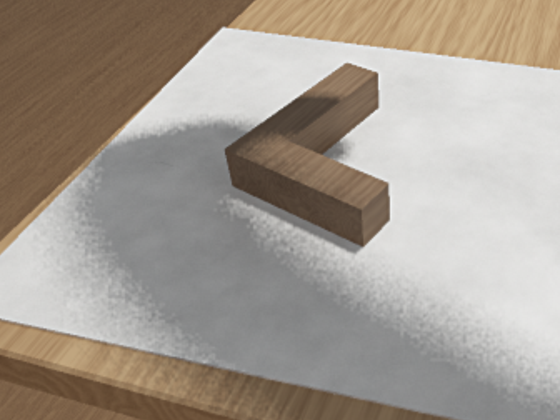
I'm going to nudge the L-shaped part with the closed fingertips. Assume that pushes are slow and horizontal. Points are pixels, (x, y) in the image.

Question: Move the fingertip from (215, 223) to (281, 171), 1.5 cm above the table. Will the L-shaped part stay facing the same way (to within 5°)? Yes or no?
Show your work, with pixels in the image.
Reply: In the image, it goes mostly right.
The center of mass is at (314, 149).
The push's line passes through the center of mass.
Pushing right, through the center of mass, slides it with almost no turn.
Answer: Yes
